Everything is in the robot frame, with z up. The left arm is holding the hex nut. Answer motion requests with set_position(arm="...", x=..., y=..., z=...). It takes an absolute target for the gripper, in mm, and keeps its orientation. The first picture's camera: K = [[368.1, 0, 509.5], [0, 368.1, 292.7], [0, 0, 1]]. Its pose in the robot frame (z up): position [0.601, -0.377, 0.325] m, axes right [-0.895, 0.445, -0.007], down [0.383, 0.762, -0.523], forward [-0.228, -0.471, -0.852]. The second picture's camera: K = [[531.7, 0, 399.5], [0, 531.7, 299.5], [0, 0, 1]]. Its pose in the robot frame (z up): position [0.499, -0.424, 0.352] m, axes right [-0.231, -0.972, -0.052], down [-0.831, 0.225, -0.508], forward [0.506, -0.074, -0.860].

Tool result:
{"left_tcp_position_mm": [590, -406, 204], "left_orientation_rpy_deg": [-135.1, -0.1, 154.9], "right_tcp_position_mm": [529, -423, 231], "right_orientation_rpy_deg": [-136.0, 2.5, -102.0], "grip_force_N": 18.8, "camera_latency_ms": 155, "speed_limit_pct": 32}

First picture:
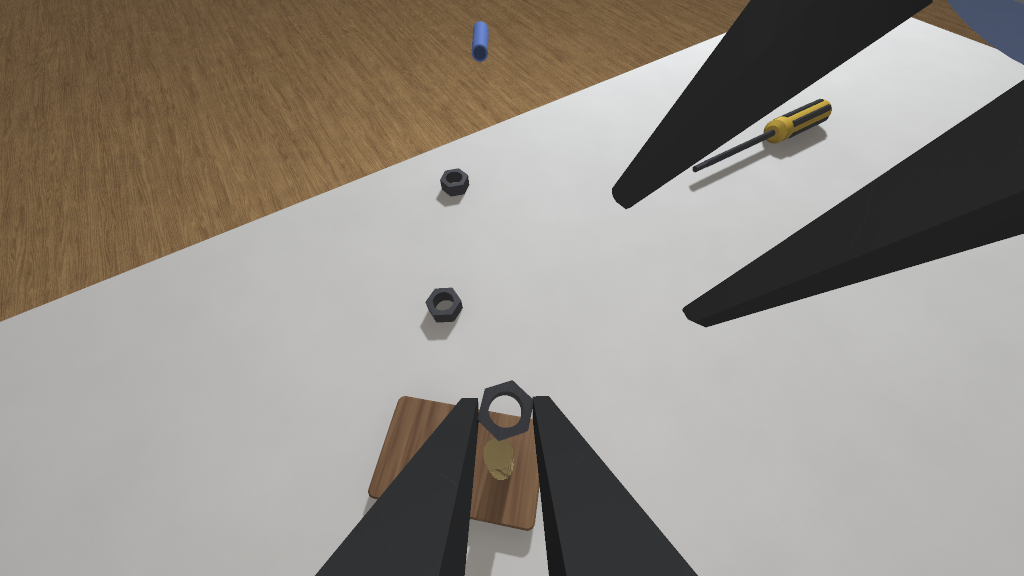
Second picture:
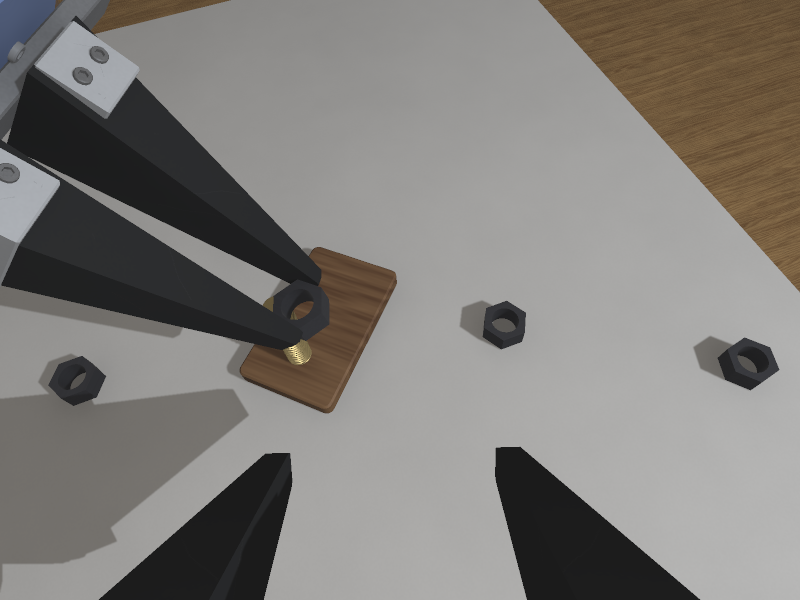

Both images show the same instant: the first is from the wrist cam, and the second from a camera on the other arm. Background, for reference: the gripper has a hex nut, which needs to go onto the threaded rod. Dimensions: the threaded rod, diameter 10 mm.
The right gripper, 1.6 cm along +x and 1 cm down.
set_position(arm="right", x=545, y=-423, z=221)

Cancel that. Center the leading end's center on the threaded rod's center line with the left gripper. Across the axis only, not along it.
set_position(arm="left", x=597, y=-396, z=204)
